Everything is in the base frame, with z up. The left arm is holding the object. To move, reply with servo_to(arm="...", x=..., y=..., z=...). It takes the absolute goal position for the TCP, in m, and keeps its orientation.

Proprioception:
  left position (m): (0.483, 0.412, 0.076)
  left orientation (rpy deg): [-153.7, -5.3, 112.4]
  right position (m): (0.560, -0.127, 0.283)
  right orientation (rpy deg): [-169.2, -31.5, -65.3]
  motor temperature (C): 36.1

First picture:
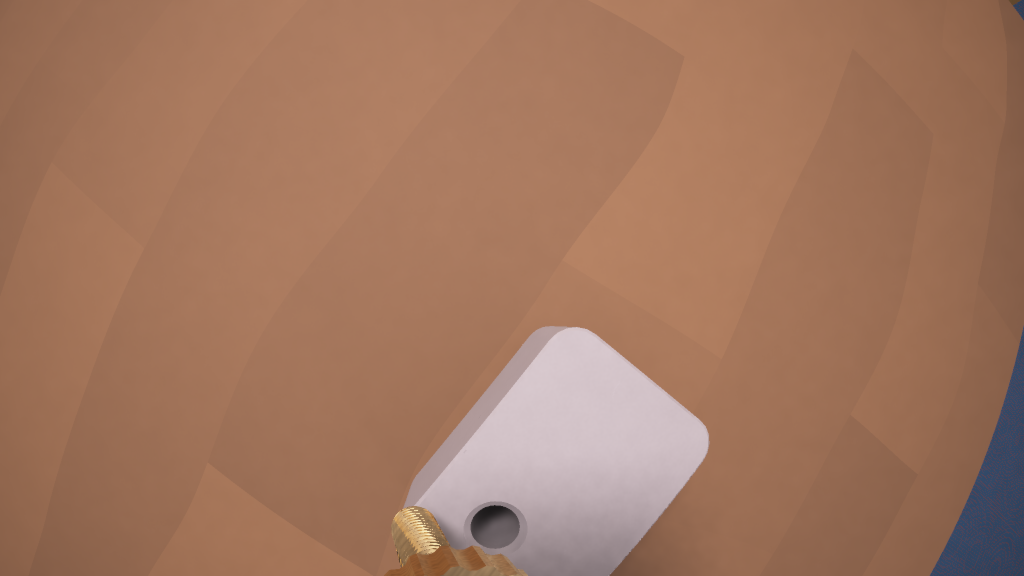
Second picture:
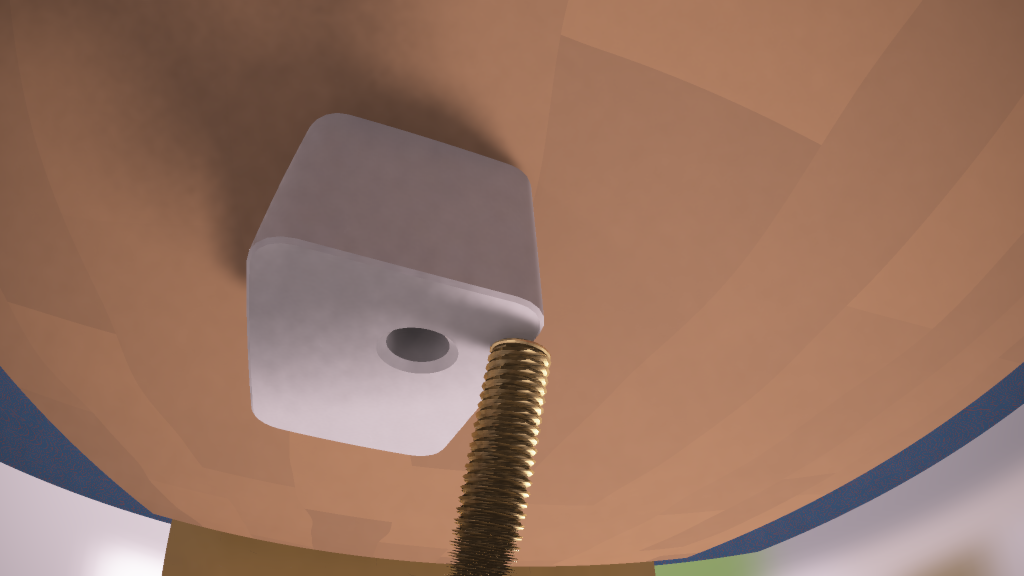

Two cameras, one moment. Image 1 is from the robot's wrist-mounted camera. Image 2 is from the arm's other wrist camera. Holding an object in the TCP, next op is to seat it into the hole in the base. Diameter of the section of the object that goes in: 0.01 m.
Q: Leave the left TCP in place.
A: servo_to(arm="left", x=0.483, y=0.412, z=0.076)
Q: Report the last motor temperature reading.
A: 36.1 C
